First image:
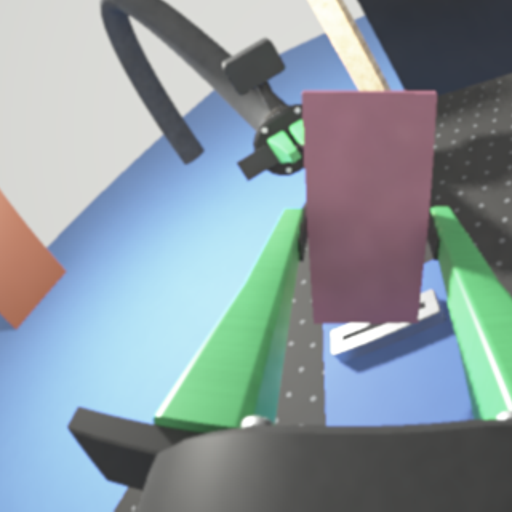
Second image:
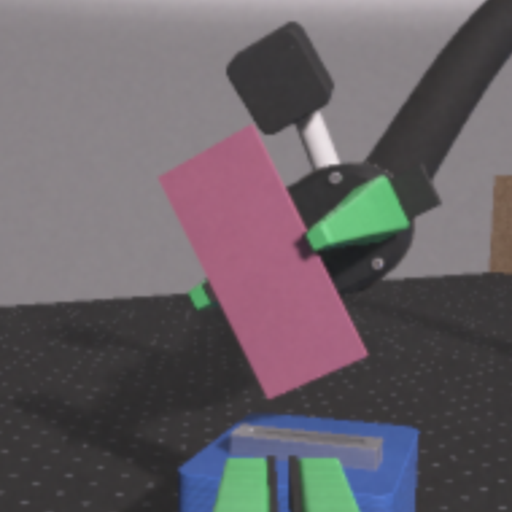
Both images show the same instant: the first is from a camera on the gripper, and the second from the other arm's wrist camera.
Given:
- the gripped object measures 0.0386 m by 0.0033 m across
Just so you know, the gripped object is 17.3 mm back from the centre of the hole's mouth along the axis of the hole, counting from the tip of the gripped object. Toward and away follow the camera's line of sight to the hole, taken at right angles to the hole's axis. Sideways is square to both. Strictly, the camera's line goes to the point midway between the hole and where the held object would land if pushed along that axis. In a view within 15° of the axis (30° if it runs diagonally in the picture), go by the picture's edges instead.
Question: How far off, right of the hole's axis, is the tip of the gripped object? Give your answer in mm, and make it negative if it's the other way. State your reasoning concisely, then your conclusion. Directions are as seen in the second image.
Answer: Bottom at (317, 377), hole at (306, 435)
Gap along the axis ≈ 17.3 mm
Pushed straight in, it lands at (315, 426)
Its miss has a component of 8.5 px right
Scale that way ≈ 2.95 px/mm
Offset = 8.5 / 2.95 = 2.9 mm
Answer: 2.9

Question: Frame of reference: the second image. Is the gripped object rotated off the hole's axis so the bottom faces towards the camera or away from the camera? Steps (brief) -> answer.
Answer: If it were straight, the gripped object would be seen about 79° from end-on
It's seen about 82° from end-on
Its top leans 82 - 79 = 3° away from the camera, so its bottom points towards the camera
Answer: Towards

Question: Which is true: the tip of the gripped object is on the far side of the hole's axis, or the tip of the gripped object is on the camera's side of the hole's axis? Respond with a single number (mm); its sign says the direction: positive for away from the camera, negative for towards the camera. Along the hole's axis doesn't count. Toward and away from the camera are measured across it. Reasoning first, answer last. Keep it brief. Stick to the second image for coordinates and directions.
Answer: The second image: bottom at (317, 377), hole at (306, 435)
The first image: bottom at (365, 321), hole at (382, 322)
Let g be the gap along the axis, d the offset away from the second image's camera, and s the offset to the right in the second image
s ≈ 2.9 mm
In the second image it looks 20.0 mm out along the axis: 0.97 g + 0.25 d = 20.0
In the first image it looks 4.0 mm out along the axis: 0.72 g - 0.69 d + 0.1 s = 4.0
Solving: g = 17.3 mm, d = 12.7 mm
Answer: 12.7

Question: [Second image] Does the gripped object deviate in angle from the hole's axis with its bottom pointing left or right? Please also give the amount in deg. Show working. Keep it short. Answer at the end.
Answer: Bottom at (317, 377)
50 mm back along its center line: (252, 247)
If it were straight, that would be at (322, 232)
The difference has a component of 69.9 px left
At about 2.93 px/mm, that's 69.9 / 2.93 = 23.9 mm
Its top leans asin(23.9 / 50) = 29° that way, so its bottom points right
Answer: Right, 29°
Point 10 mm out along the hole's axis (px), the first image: (371, 308)
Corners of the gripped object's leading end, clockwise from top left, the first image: (314, 318), (416, 317), (417, 323), (313, 324)
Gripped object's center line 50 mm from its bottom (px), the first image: (367, 205)
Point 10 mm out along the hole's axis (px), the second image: (307, 406)
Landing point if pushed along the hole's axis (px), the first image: (385, 345)
